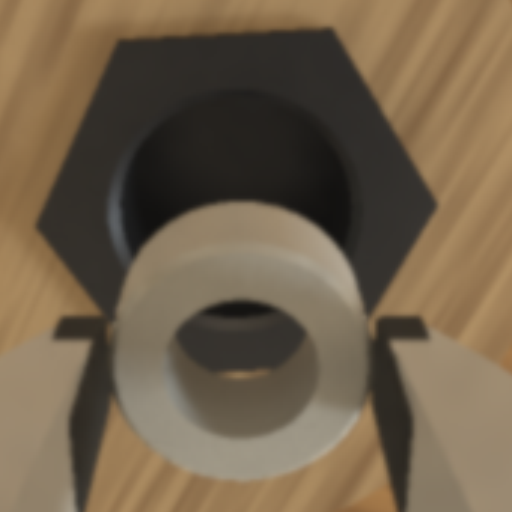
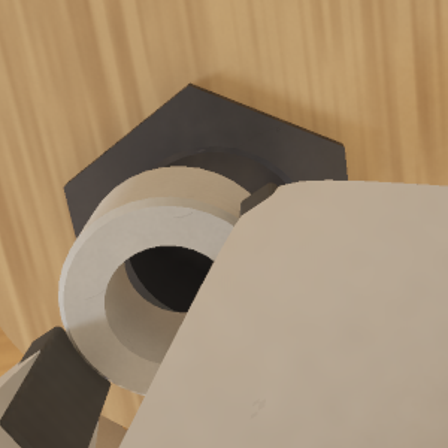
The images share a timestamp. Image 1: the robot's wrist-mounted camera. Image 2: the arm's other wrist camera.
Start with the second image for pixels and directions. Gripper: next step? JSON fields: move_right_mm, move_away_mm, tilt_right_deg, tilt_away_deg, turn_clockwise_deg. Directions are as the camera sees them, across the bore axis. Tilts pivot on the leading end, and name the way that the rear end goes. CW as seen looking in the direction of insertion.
{"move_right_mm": 6.0, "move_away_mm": 4.9, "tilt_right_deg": 0, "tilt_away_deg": 0, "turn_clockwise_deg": 0}
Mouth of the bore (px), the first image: x=235, y=216
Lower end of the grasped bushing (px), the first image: x=240, y=316
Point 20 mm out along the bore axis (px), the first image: x=235, y=259
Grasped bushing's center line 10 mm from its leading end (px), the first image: x=240, y=346
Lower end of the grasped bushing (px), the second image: x=181, y=261
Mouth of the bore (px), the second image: x=216, y=243
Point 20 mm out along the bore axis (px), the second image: x=211, y=283
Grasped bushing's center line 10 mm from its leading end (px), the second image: x=176, y=286
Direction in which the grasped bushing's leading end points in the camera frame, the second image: [-0.01, -0.33, 0.94]
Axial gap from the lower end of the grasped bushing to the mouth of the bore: 23.0 mm
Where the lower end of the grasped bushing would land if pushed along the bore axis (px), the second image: x=191, y=217
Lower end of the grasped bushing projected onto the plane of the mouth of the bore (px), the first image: x=240, y=259
